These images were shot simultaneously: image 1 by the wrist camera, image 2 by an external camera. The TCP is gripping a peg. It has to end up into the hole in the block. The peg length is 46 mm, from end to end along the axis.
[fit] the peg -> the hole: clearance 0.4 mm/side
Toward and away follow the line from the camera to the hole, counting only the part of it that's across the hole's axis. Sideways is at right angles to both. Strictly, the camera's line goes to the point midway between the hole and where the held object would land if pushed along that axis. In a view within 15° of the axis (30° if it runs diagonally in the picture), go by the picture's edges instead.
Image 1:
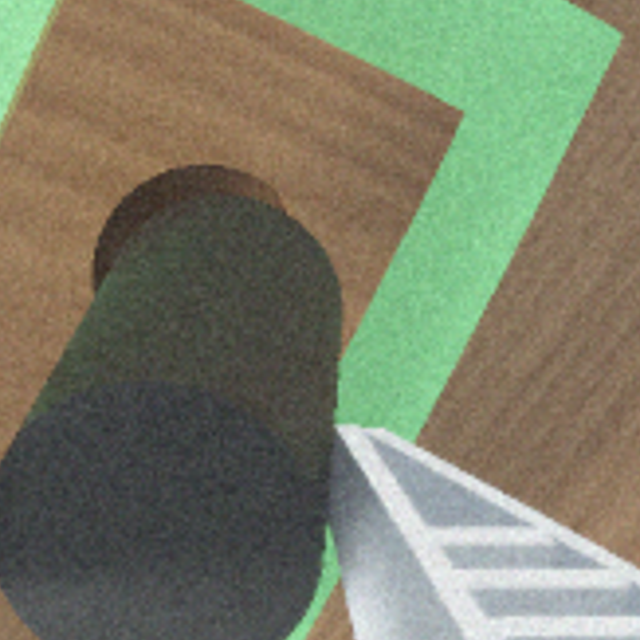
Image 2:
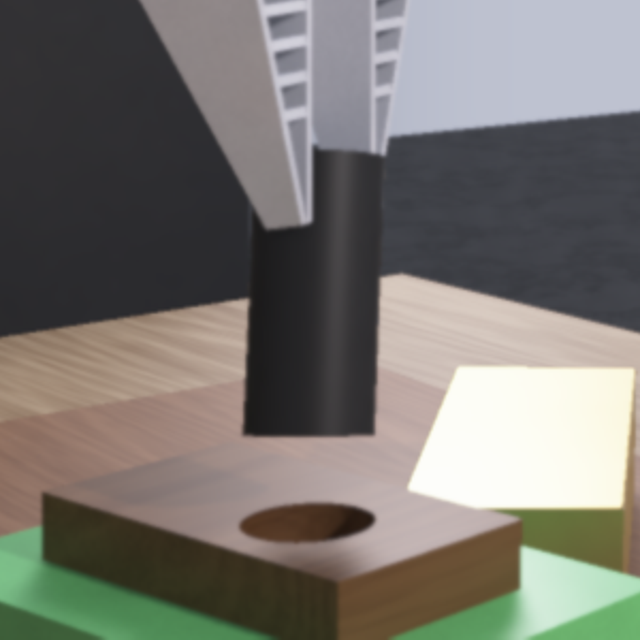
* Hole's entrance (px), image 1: (203, 274)
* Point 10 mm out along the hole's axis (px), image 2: (308, 462)
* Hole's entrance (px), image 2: (307, 522)
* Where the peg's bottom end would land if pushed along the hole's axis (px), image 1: (202, 272)

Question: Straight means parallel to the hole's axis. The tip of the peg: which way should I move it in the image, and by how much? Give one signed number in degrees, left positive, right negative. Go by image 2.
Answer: -2.2°

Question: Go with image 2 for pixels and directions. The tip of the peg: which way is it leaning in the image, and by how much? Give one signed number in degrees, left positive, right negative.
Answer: 2.2°
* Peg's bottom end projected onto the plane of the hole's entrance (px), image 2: (309, 522)
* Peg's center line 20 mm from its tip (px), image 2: (314, 311)
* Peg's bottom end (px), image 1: (224, 309)
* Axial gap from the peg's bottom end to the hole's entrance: 14.4 mm

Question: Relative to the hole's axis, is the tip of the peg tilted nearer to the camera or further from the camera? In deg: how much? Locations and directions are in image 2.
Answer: 13.9 degrees nearer
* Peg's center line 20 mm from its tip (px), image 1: (199, 390)
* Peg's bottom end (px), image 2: (309, 435)
